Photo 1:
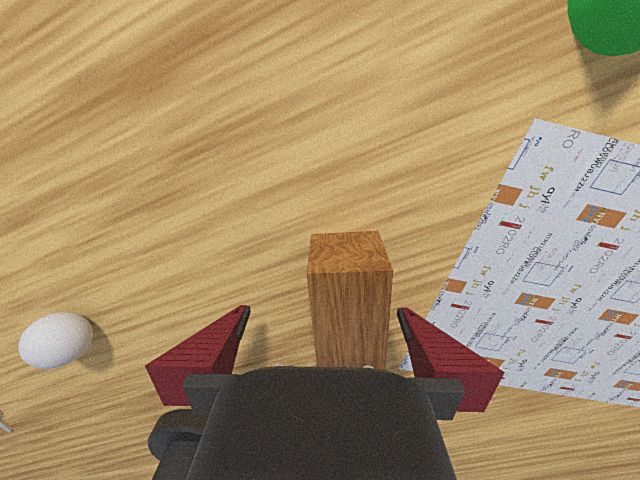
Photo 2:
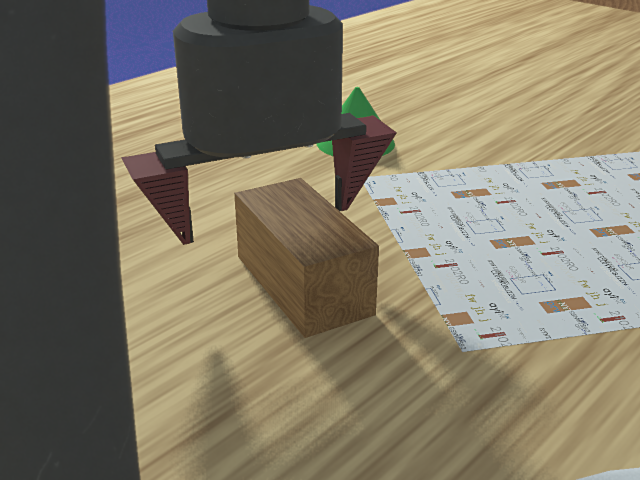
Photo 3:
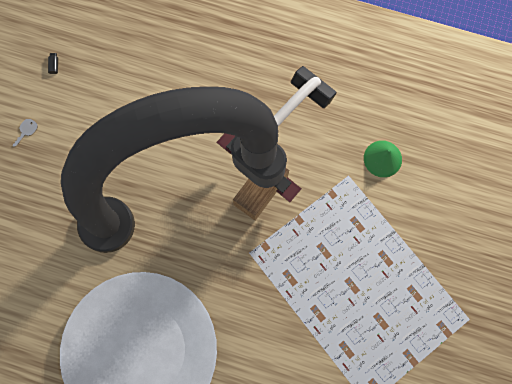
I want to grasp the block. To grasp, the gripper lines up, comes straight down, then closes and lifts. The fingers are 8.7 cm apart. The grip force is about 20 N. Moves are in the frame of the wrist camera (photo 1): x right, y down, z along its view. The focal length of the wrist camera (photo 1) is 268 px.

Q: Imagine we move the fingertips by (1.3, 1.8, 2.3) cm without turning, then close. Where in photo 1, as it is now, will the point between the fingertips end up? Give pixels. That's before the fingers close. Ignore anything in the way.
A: (342, 326)

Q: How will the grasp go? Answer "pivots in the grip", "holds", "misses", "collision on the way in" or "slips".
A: holds

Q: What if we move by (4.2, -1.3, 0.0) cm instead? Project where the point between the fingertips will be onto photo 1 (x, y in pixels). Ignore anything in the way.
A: (393, 286)
